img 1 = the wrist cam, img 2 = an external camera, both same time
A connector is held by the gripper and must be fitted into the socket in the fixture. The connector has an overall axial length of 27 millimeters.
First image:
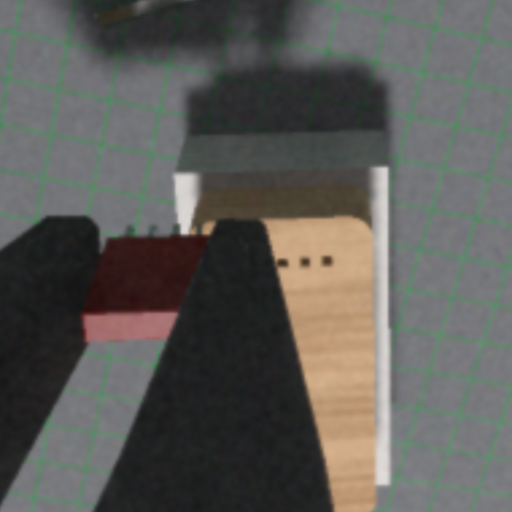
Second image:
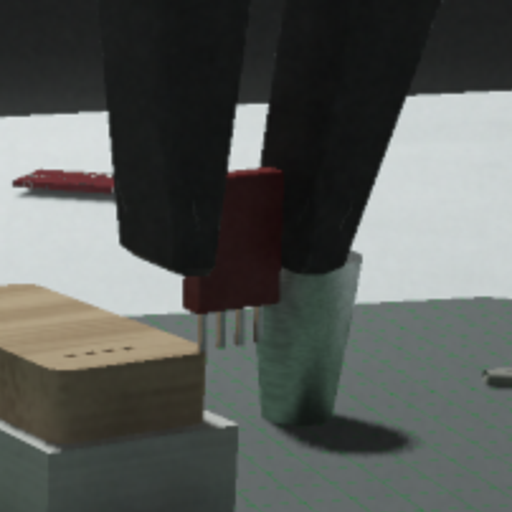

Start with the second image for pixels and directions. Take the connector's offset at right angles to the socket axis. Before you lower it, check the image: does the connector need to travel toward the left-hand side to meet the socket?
Yes
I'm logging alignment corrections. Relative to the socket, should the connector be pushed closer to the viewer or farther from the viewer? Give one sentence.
It should be pushed closer to the viewer.
